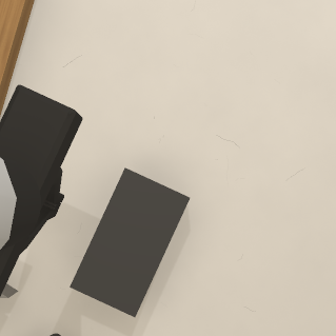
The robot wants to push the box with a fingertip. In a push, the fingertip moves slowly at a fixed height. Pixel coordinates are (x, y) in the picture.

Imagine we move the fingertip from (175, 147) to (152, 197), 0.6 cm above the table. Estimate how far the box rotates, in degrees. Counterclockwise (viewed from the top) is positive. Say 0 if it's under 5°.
0
